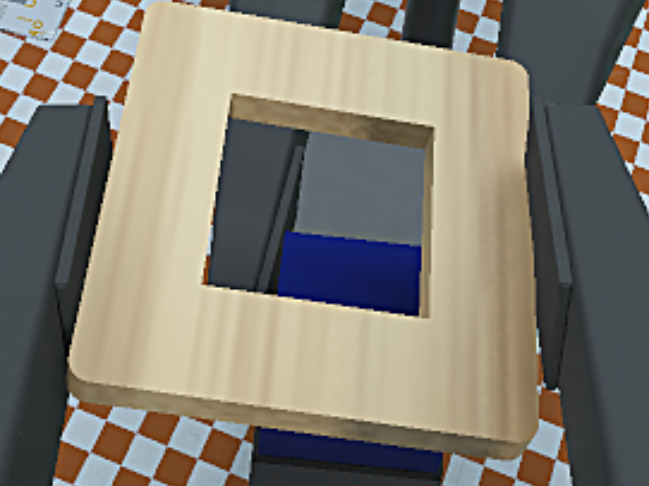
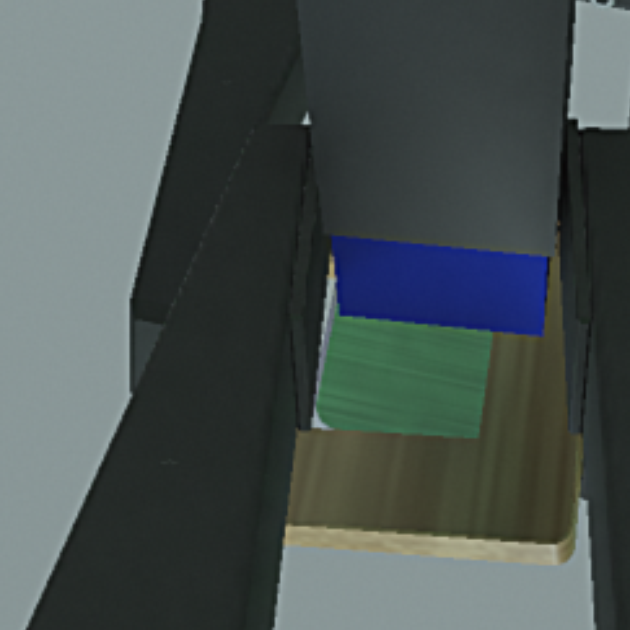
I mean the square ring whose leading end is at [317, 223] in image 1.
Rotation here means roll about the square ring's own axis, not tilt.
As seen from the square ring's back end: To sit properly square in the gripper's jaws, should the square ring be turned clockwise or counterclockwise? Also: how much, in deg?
counterclockwise, 3.7°
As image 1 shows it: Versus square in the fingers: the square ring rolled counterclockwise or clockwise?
clockwise
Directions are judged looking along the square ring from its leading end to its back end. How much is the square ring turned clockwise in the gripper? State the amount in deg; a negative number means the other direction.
-3.7
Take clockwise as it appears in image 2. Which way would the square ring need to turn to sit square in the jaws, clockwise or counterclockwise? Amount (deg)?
clockwise, 3.7°
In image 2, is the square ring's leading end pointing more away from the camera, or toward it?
toward
